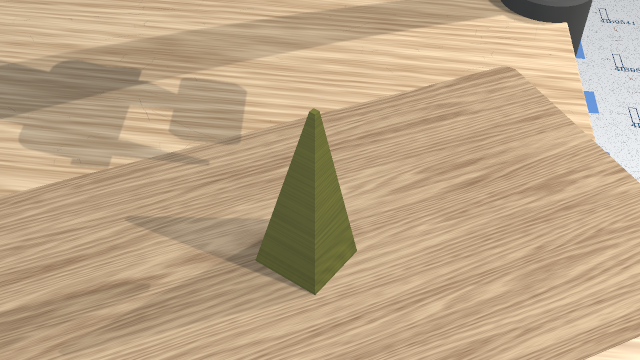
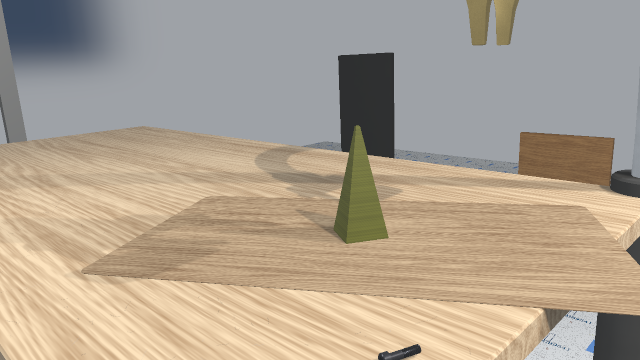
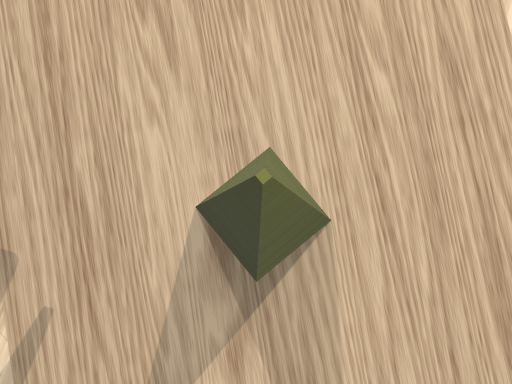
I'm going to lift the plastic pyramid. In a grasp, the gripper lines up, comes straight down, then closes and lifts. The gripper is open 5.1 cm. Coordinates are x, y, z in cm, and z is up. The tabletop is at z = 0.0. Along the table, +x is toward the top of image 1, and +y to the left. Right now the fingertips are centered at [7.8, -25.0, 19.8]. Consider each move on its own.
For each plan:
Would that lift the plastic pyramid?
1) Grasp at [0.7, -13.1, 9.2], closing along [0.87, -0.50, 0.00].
Yes.
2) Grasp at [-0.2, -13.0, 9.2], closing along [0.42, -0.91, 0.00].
No.
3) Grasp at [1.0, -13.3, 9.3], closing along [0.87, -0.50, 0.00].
Yes.
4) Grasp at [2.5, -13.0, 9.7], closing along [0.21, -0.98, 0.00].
No.
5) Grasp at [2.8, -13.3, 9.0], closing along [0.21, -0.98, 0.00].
No.
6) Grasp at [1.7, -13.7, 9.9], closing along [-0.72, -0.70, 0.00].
Yes.
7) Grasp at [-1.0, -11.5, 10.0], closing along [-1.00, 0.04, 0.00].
No.
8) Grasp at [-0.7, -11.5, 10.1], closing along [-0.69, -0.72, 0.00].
No.
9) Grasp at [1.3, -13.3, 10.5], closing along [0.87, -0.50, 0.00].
Yes.
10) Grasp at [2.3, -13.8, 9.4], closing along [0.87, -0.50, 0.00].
Yes.
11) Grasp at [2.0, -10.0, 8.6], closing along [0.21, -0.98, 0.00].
No.
